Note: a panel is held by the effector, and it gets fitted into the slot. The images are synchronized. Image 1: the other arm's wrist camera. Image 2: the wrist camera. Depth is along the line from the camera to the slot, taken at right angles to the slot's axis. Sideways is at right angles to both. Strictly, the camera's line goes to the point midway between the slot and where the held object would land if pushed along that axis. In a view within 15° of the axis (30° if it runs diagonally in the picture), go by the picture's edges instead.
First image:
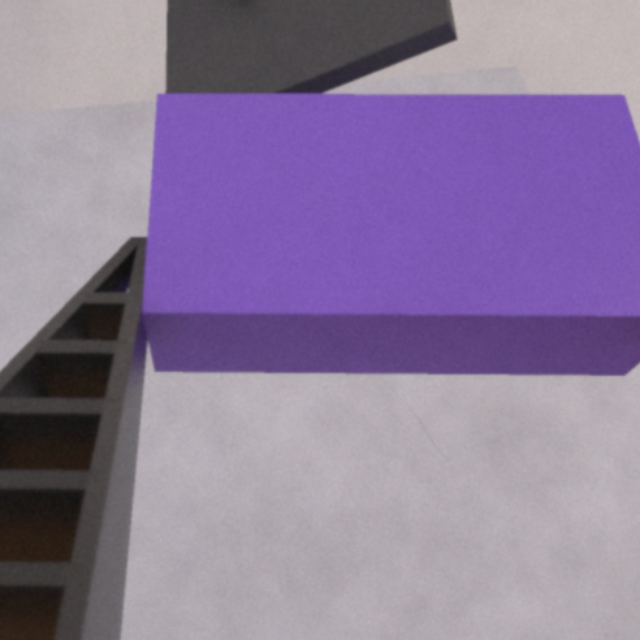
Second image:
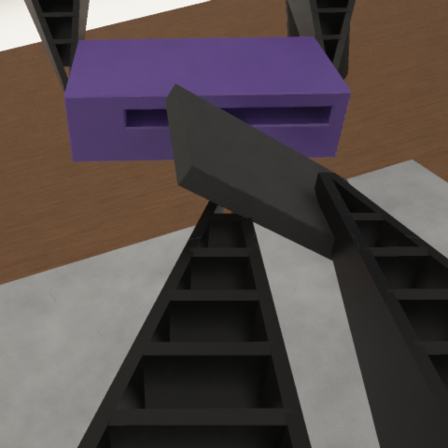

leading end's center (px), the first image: [298, 93]
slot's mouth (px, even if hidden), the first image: [347, 121]
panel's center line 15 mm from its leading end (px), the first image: [294, 34]
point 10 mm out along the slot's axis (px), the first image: [343, 82]
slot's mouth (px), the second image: [228, 117]
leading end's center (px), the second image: [260, 141]
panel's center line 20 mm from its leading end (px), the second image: [276, 176]
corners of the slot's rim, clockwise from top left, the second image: [125, 110], [332, 107], [328, 124], [125, 127]
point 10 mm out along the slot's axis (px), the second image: [232, 134]
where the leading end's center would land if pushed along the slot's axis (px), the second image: [255, 125]
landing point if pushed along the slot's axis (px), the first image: [300, 131]

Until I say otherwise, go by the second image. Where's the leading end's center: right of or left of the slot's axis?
right

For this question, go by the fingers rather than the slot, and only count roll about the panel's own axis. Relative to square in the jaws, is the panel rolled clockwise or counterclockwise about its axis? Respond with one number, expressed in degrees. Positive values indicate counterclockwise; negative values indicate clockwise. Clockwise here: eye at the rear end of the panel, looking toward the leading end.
-31

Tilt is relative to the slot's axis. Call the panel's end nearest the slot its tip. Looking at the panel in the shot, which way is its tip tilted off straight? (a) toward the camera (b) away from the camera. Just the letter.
b

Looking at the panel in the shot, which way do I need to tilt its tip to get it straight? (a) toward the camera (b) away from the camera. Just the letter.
a

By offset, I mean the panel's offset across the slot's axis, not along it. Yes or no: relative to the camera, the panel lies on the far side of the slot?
Yes

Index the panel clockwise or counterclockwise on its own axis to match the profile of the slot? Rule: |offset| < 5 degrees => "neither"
counterclockwise

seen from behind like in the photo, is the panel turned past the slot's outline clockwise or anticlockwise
clockwise

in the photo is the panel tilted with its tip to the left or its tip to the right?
left

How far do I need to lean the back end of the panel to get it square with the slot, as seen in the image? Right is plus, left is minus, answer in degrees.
-3°

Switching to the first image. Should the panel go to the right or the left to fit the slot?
It should go to the right.

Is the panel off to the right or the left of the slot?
It's off to the left.

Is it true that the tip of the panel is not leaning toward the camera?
Yes
